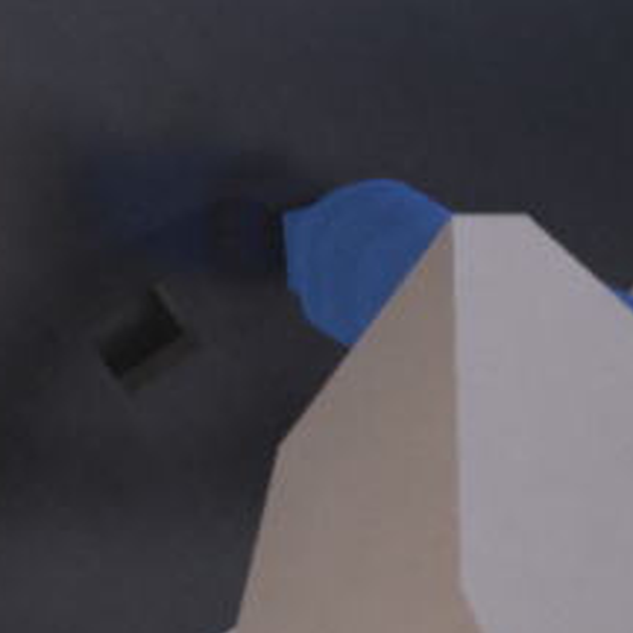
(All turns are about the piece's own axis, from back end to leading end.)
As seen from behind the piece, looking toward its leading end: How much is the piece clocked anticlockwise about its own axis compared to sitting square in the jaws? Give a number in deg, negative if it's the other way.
19
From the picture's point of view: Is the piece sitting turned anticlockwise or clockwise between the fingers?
anticlockwise
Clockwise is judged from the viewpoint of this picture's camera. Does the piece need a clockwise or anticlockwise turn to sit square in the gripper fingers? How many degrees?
19° clockwise
